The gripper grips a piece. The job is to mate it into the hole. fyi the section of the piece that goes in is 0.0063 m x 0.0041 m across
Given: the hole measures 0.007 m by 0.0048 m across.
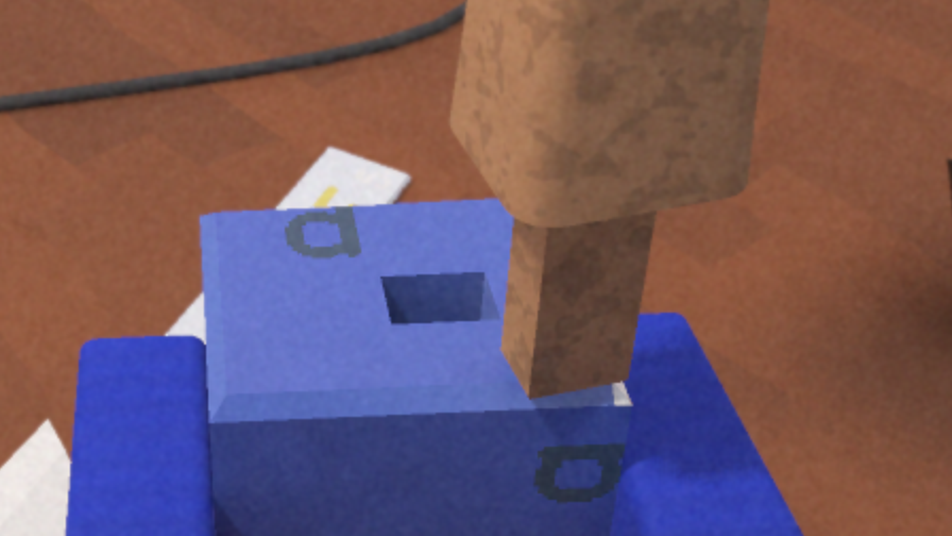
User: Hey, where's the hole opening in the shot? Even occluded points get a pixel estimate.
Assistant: [439, 297]

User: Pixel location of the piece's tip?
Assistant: [562, 367]

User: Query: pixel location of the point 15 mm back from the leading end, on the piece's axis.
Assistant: [589, 166]

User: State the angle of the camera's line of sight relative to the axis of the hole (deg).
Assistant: 50.0

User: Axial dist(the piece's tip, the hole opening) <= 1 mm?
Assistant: yes

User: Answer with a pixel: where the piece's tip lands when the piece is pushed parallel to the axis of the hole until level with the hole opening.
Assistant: [561, 375]

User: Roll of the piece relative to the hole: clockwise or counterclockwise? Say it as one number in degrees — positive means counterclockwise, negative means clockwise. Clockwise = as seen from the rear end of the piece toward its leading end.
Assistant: +10.3

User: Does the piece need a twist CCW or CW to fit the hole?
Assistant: It needs a 10.3° twist CW.

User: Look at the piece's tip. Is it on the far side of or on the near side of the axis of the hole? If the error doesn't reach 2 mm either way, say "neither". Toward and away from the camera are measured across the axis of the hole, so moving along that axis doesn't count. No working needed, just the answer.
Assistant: near side

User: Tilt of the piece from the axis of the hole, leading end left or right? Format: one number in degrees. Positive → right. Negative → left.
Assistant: +0.1

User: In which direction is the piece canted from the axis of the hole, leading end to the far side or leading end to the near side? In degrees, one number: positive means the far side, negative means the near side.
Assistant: +1.2

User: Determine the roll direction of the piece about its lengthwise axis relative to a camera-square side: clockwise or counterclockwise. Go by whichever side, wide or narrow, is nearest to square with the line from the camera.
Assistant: counterclockwise

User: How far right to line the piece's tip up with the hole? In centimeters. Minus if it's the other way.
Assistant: -0.8

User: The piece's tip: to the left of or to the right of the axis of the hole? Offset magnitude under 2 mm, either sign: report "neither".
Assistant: right
